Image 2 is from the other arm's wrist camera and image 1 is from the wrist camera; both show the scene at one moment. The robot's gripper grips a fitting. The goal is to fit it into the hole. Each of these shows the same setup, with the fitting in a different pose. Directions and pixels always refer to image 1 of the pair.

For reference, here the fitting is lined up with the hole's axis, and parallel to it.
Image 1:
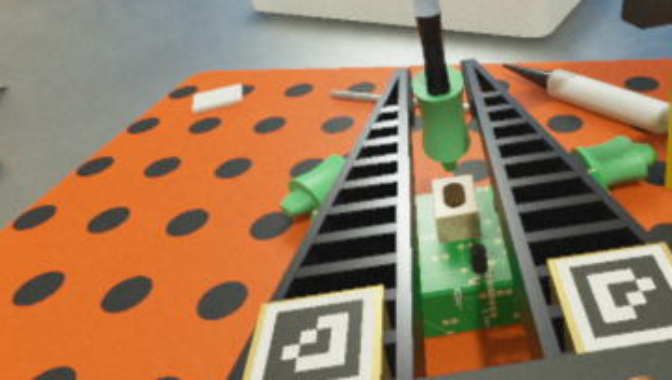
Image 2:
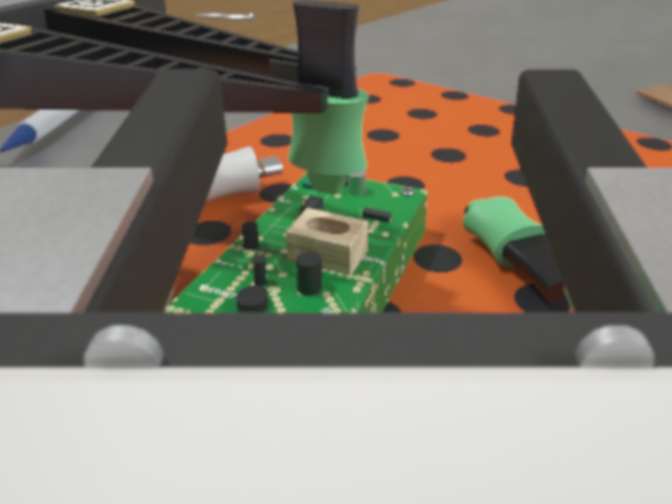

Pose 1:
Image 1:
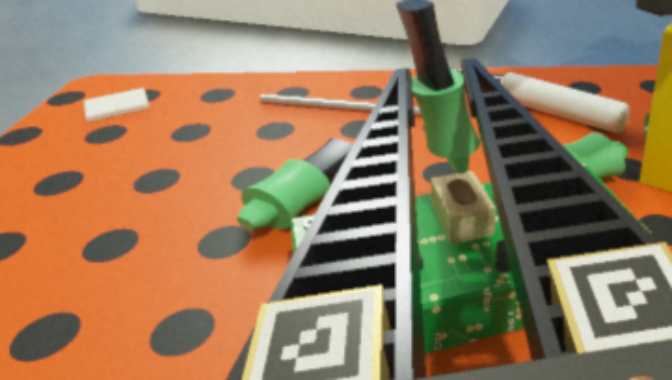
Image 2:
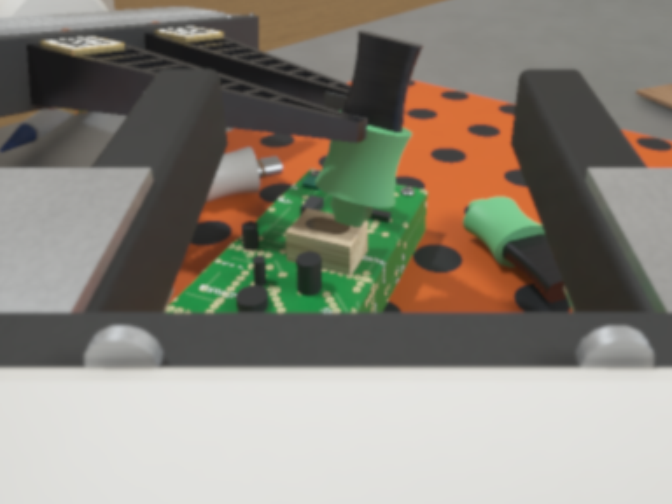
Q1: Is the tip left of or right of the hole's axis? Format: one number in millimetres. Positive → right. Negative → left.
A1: -0.6
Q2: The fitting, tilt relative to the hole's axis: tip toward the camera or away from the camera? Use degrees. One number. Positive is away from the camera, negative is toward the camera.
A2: -4
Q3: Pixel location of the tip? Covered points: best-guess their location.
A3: (460, 168)
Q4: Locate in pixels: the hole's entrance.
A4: (462, 191)

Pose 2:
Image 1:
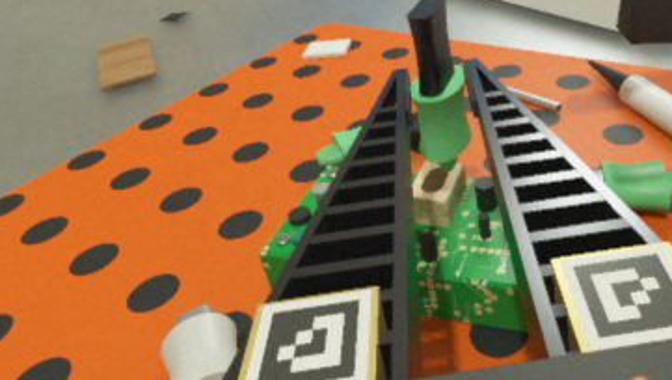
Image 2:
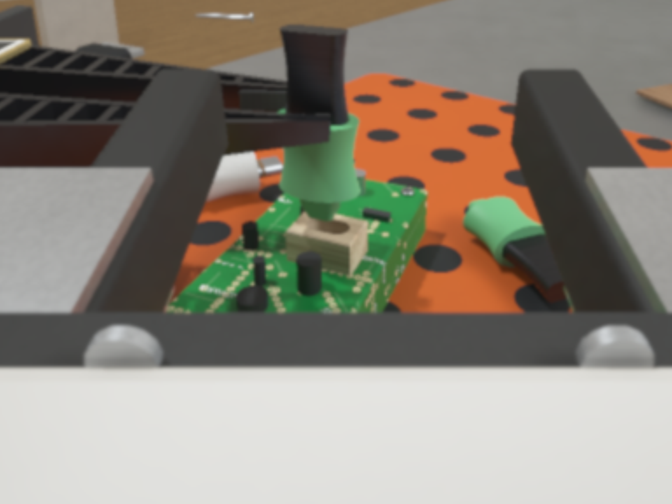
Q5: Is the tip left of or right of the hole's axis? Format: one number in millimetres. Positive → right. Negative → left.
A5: +5.0
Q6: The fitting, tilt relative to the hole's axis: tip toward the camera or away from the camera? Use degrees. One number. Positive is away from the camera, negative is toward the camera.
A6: +1
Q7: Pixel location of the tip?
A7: (449, 164)
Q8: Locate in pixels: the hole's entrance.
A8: (435, 179)

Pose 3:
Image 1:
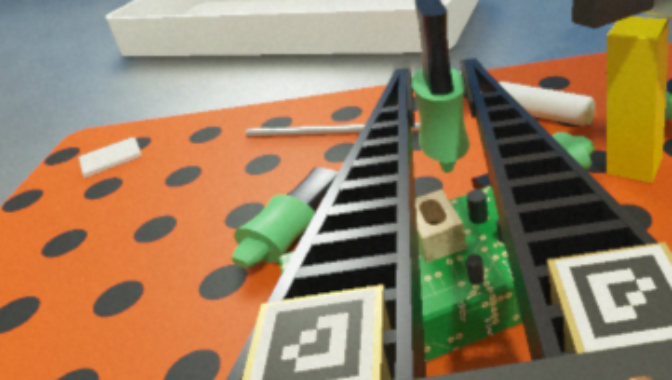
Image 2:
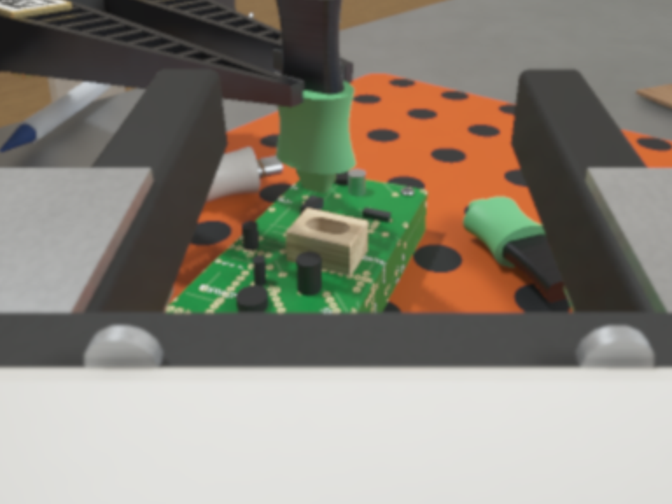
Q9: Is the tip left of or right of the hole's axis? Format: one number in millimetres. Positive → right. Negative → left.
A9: +6.2
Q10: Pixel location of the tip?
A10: (446, 165)
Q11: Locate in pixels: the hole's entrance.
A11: (432, 211)

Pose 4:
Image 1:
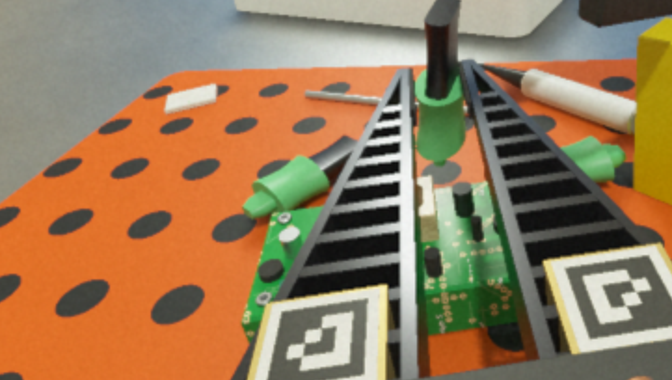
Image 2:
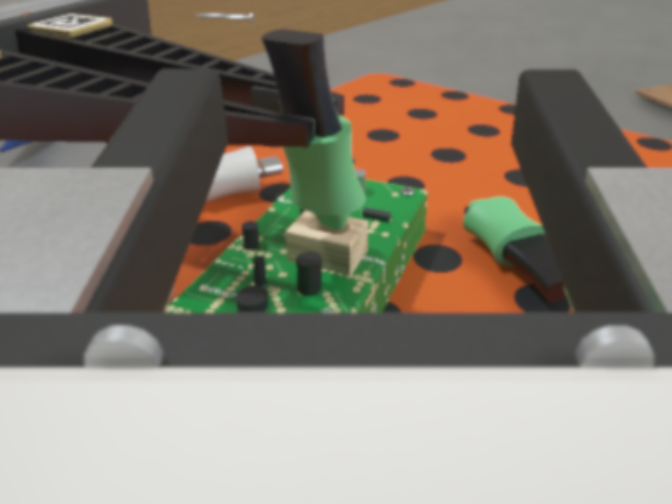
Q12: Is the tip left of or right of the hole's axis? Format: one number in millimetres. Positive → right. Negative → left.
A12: +10.4
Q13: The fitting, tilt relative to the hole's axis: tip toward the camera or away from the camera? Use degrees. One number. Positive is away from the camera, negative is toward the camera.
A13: +8
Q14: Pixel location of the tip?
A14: (441, 158)
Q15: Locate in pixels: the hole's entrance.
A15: (412, 196)

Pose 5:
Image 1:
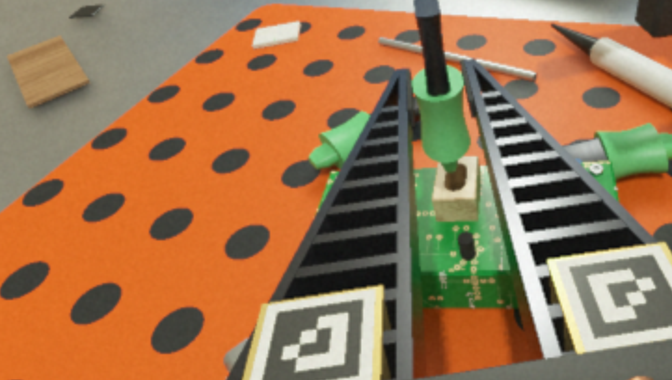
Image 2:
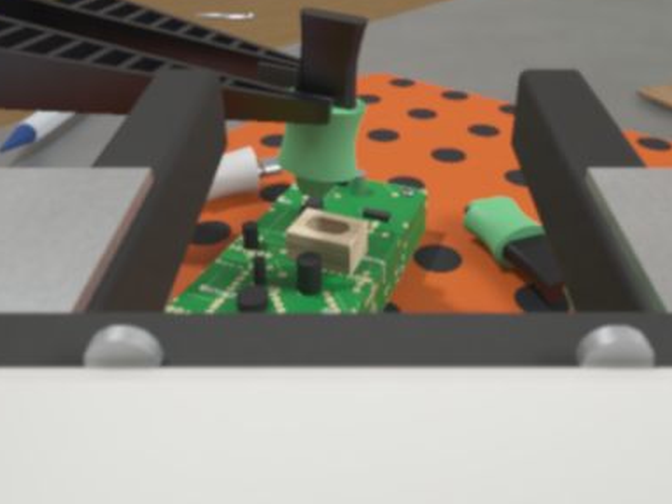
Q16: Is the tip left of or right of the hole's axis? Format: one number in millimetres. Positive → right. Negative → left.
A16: -1.2
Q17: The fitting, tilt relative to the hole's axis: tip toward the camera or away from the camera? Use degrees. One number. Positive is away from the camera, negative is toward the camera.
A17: -7
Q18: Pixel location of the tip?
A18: (449, 165)
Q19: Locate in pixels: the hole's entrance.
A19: (455, 176)
